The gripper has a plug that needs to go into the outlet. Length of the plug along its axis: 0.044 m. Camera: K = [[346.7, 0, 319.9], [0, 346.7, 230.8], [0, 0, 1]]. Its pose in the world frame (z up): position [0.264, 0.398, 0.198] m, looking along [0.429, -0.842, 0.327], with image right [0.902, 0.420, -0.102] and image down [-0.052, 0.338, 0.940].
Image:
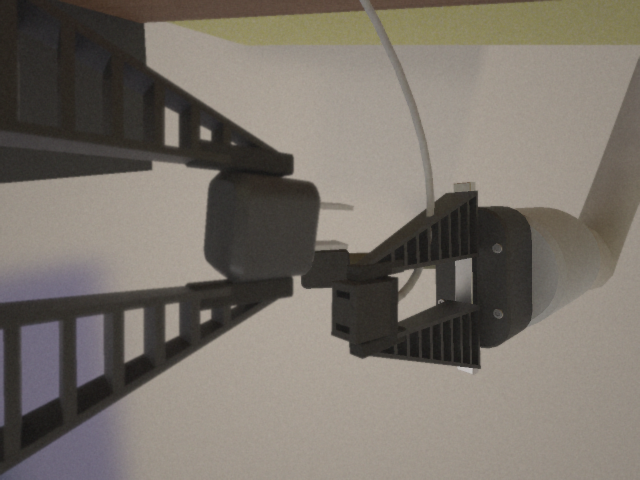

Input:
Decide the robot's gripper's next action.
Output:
Turn the plug 11° counterclockwise, as seen from its rear end. Shift the plug 0.0299 m toward the bottom of the picture and 0.0157 m to the far side. Then guide it straight in.
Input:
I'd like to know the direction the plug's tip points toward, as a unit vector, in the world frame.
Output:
[0.97, -0.22, 0.13]
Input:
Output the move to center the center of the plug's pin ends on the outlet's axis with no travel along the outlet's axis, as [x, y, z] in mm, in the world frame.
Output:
[-4.7, 0.7, 33.5]
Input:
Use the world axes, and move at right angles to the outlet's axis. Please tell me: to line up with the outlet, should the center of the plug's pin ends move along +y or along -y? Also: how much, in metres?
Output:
+y, 0.0007 m
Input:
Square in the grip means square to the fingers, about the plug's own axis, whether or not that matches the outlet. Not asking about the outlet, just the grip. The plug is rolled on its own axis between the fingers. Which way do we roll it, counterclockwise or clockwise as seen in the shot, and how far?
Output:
Counterclockwise, 11°
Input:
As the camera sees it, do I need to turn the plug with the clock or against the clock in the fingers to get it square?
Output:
against
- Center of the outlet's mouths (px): [342, 311]
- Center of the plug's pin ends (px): [345, 225]
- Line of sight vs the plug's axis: 46°
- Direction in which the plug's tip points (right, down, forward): [0.77, -0.01, 0.64]
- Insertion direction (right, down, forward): [0.77, 0.01, 0.64]
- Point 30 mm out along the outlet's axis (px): [274, 324]
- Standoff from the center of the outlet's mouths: 0.0098 m
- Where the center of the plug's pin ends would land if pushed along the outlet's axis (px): [365, 226]
